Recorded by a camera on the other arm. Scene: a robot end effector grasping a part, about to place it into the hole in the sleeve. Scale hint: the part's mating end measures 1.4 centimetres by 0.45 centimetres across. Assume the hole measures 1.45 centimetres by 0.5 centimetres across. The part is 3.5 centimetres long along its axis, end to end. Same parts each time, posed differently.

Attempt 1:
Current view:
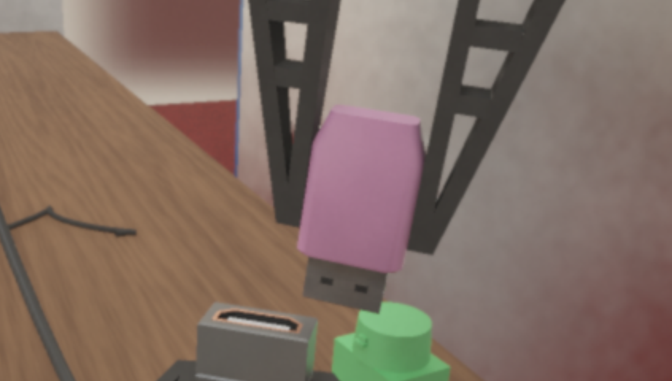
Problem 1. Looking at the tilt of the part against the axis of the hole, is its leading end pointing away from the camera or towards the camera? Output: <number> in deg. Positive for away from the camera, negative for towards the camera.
4.7

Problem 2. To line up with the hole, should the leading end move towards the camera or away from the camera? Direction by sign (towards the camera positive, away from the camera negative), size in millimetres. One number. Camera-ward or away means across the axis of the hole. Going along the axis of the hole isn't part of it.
5.4

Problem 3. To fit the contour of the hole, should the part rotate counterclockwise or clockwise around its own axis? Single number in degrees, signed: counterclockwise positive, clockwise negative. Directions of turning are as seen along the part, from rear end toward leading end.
1.3

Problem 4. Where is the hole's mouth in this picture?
(258, 319)

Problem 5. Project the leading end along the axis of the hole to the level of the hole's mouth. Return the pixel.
(340, 315)

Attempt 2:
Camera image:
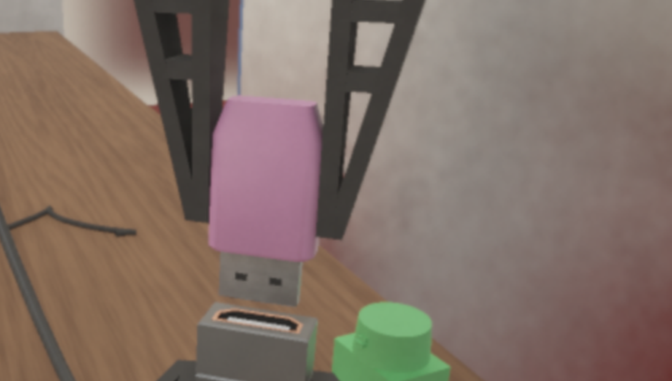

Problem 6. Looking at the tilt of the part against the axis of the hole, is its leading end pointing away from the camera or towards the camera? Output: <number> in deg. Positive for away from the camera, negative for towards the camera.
0.1

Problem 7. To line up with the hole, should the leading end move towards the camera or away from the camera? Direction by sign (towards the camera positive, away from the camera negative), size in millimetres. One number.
-0.1

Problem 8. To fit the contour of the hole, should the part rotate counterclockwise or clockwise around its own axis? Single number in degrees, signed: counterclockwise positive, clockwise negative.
0.0

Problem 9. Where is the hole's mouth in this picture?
(258, 319)

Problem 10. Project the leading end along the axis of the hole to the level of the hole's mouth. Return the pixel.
(258, 319)

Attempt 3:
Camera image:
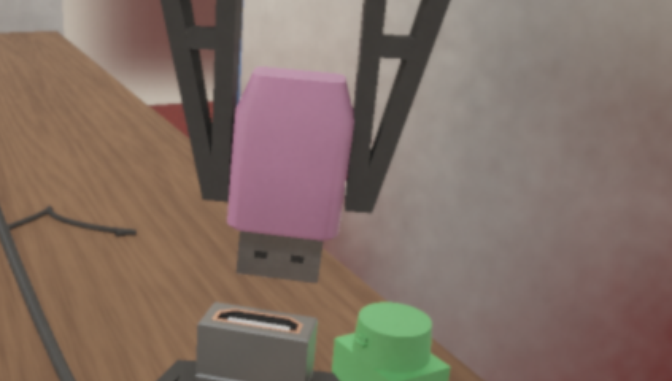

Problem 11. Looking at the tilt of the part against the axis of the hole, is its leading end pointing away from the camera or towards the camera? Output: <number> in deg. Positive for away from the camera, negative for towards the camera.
6.9

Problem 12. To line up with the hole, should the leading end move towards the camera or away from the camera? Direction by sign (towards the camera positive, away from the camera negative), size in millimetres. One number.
-1.5

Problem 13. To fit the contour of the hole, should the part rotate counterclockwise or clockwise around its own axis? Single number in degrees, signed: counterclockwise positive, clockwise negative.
-8.0

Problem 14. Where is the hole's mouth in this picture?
(258, 319)

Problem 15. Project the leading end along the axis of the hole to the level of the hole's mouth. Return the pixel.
(273, 324)
